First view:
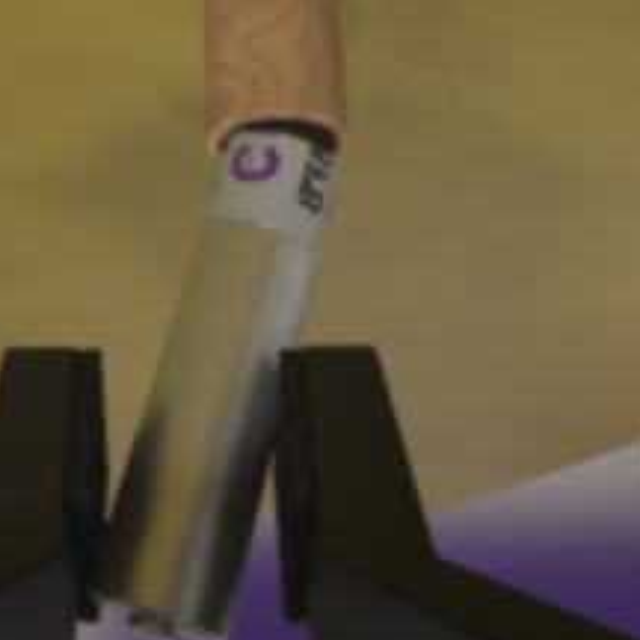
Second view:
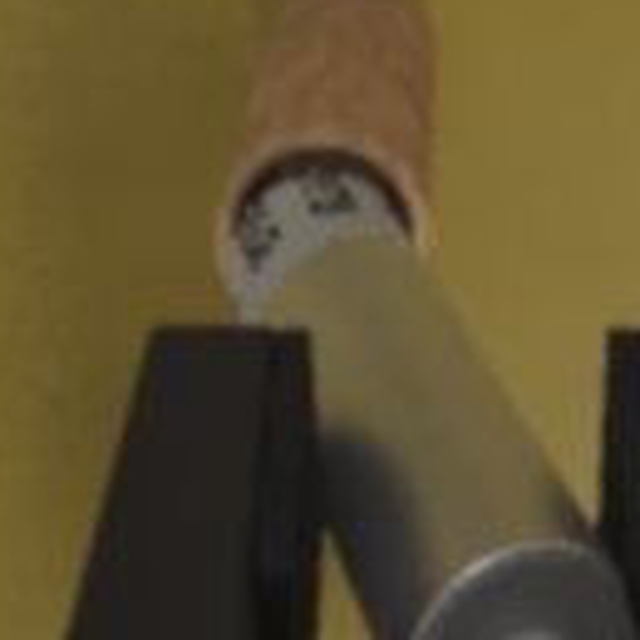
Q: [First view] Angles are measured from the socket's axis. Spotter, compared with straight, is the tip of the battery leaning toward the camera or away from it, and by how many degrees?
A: Away from the camera, 3°
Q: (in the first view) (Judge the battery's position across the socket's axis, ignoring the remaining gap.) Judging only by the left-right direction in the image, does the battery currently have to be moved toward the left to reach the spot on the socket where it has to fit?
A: Yes
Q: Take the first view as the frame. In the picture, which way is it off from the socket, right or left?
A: right
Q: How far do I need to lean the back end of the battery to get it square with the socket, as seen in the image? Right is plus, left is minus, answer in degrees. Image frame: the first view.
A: 18°
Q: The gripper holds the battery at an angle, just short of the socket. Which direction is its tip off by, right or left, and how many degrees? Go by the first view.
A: Right, 18 degrees
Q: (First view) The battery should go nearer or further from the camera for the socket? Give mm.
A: Further, 1 mm.
